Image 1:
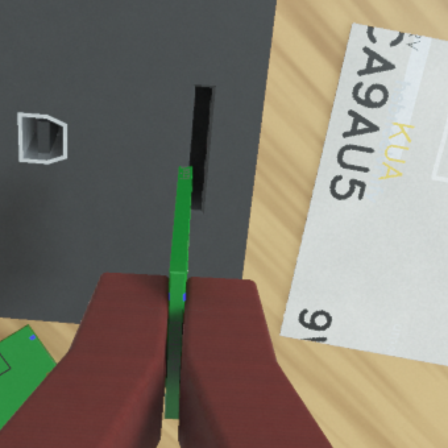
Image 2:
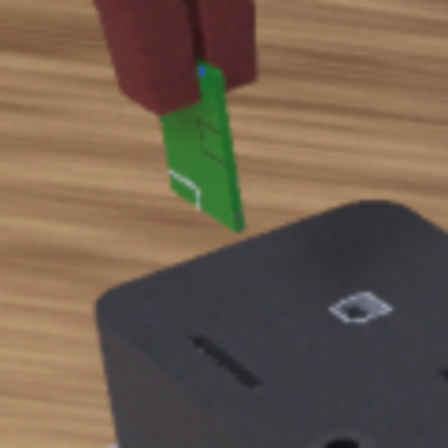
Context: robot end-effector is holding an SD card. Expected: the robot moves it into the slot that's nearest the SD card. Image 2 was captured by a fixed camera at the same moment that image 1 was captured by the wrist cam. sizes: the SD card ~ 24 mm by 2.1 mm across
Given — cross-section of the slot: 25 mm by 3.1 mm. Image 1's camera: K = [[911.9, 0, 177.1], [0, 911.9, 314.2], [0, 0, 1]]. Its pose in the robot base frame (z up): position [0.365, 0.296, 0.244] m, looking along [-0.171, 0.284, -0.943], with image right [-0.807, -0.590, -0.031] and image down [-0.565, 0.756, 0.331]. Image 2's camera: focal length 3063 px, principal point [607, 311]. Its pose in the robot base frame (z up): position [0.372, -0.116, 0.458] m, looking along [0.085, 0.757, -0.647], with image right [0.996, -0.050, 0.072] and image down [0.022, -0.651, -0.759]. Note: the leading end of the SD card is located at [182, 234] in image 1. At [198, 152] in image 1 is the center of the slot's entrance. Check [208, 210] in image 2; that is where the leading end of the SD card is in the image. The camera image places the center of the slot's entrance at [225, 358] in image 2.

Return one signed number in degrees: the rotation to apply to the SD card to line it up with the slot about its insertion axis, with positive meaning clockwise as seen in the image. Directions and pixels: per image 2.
1.8
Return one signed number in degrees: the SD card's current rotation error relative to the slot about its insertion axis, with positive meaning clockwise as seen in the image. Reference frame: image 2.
-1.8
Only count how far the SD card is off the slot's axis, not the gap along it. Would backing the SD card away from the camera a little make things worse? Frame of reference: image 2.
Yes
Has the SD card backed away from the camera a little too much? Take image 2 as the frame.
Yes
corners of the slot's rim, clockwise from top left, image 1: [195, 87], [212, 88], [201, 211], [185, 210]
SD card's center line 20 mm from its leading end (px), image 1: [177, 301]
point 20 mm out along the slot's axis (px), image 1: [194, 199]
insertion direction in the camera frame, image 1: [0.05, -0.56, 0.83]
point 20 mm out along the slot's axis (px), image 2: [211, 265]
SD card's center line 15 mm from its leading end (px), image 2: [196, 137]
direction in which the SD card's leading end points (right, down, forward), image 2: [0.08, 0.87, 0.49]
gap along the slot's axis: 30.5 mm
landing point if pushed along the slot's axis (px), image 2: [229, 354]
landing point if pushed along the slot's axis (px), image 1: [189, 156]
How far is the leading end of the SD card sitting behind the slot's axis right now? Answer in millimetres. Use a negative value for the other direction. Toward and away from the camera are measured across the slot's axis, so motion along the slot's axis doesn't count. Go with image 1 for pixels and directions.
1.1
